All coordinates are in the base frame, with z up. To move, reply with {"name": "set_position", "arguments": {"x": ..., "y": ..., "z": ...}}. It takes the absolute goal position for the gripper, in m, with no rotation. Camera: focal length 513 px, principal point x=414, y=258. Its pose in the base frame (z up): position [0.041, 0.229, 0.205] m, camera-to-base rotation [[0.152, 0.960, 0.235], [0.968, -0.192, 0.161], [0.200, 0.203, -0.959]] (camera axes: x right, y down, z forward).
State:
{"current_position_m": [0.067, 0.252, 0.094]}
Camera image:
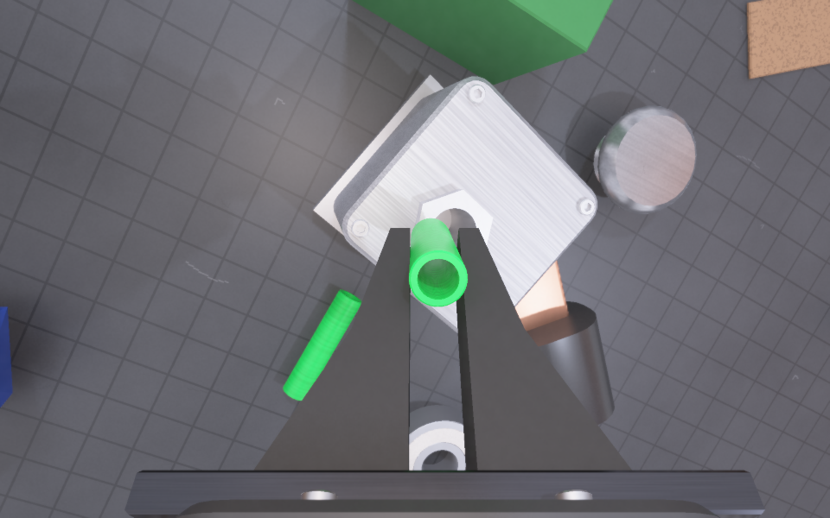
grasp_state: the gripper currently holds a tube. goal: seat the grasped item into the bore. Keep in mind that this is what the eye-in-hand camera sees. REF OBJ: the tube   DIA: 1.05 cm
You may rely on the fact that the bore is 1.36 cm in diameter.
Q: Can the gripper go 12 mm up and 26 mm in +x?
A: {"name": "set_position", "arguments": {"x": 0.093, "y": 0.252, "z": 0.106}}
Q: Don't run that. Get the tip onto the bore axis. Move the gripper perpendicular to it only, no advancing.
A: {"name": "set_position", "arguments": {"x": 0.068, "y": 0.260, "z": 0.094}}
